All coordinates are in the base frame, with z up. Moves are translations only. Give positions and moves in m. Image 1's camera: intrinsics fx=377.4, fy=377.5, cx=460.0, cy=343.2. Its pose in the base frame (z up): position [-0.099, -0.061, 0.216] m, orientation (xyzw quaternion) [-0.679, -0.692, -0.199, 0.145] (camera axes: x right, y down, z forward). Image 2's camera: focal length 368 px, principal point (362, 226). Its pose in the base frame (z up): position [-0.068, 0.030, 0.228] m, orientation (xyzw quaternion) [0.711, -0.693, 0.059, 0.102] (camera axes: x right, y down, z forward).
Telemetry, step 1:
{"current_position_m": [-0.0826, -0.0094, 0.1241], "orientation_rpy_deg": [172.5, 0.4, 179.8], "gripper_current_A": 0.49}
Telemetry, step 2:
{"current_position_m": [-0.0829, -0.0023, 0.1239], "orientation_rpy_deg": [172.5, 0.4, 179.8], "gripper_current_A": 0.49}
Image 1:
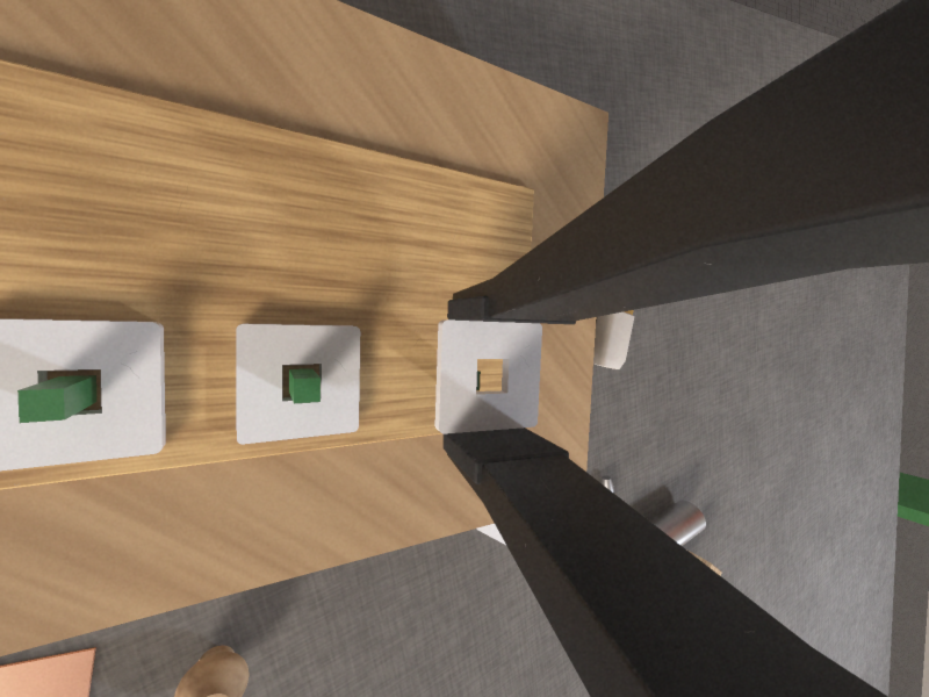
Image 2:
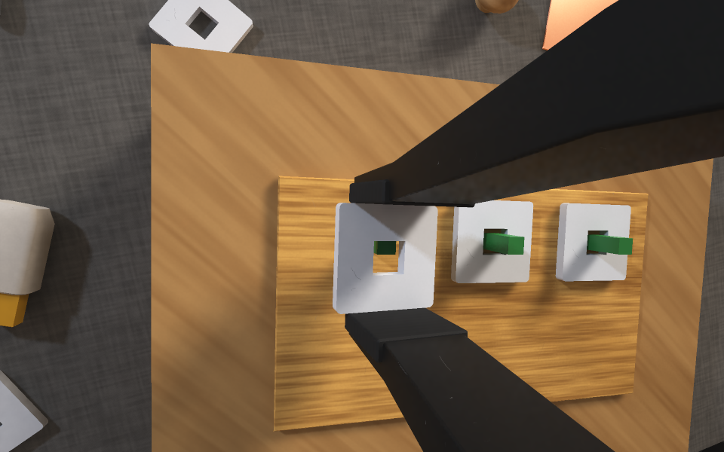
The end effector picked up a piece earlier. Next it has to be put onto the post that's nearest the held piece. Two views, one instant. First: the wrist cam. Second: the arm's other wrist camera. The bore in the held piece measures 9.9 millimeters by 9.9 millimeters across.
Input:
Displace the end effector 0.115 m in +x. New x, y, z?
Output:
[0.0321, -0.0023, 0.1239]

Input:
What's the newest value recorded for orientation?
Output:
[172.5, 0.4, 179.8]
